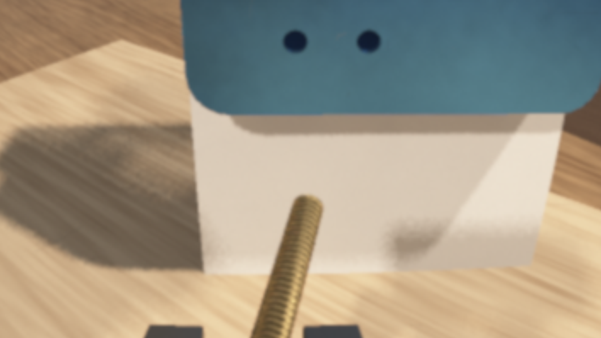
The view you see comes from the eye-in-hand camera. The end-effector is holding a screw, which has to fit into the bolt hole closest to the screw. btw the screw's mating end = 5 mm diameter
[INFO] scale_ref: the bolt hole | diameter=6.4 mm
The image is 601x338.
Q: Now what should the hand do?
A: Swing the screw's tail end 13° right and 4° closer to the camera, pivoting on its tip. Move the screw 0.7 mm farther from the camera. Then push it straight in.
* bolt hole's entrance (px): (295, 41)
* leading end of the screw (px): (308, 205)
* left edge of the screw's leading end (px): (292, 205)
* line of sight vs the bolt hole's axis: 20°
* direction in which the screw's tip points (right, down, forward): [0.21, -0.53, 0.82]
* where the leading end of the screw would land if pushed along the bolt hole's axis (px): (295, 39)
